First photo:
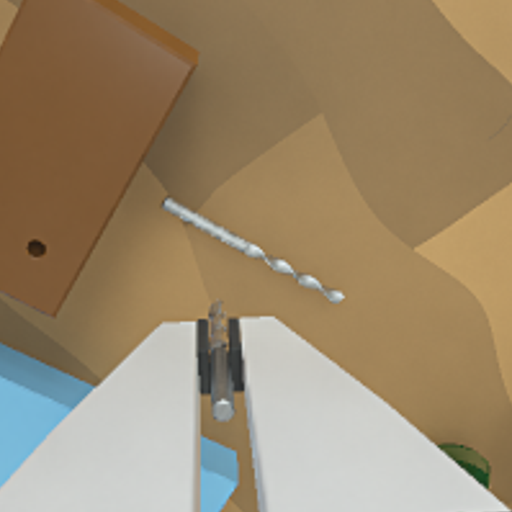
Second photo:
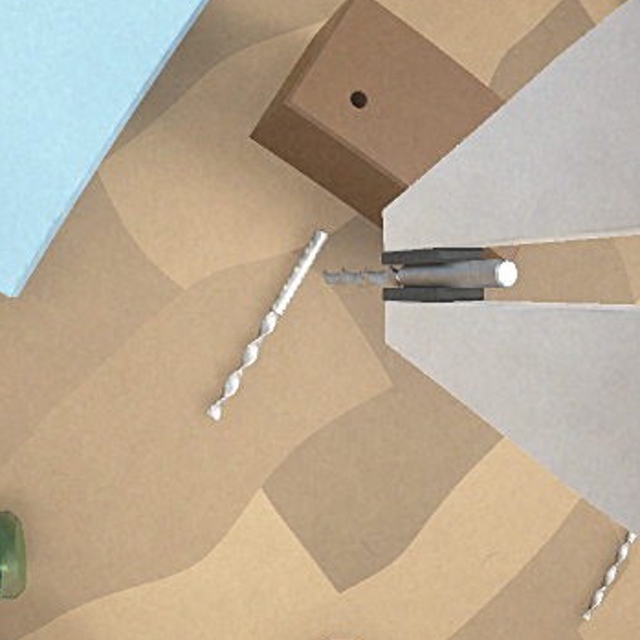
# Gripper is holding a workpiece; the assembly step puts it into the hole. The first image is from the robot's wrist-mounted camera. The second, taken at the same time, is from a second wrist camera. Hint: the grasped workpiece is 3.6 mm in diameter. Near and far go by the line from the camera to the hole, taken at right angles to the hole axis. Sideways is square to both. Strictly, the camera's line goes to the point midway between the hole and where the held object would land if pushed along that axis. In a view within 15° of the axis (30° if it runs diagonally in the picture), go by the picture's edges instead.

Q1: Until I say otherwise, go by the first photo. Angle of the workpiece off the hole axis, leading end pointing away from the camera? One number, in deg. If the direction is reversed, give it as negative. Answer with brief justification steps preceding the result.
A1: Leading end at (216, 305)
50 mm back along its center line: (222, 398)
If it were straight, that would be at (219, 419)
The difference has a component of 20.8 px toward the camera
At about 5.51 px/mm, that's 20.8 / 5.51 = 3.8 mm
Its tail end leans asin(3.8 / 50) = 4° that way, so its leading end points away from the camera
So: 4
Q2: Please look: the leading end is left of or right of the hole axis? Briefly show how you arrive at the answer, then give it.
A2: Leading end at (216, 305), hole at (36, 249)
Gap along the axis ≈ 8.3 mm
Pushed straight in, it lands at (216, 291)
Its miss has a component of 184.9 px right
Scale that way ≈ 4.53 px/mm
Offset = 184.9 / 4.53 = 40.8 mm
So: Right
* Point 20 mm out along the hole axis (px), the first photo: (16, 280)
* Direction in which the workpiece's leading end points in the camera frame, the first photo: [-0.09, -0.31, 0.95]
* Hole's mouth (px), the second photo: (359, 99)
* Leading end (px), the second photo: (327, 277)
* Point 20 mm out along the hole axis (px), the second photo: (397, 71)
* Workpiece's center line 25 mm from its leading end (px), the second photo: (390, 276)
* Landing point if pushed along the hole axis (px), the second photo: (313, 278)
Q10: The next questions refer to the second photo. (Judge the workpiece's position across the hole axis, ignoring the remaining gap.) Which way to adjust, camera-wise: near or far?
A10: Far.
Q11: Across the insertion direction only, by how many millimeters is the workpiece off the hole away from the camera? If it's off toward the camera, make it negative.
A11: -26.4 mm
